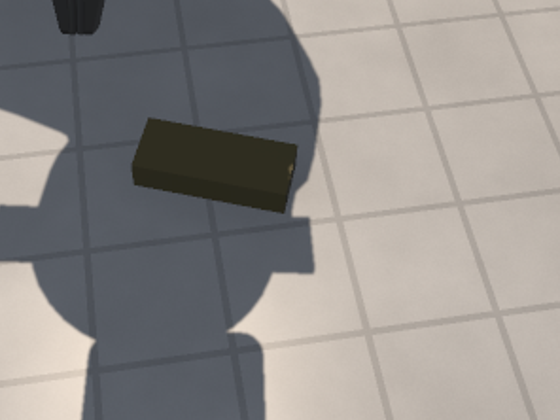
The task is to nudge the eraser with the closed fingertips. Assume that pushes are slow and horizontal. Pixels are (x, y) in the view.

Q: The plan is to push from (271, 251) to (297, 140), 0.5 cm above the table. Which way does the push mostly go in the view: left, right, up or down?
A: up

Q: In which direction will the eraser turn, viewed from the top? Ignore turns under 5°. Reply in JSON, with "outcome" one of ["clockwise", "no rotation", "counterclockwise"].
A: {"outcome": "counterclockwise"}
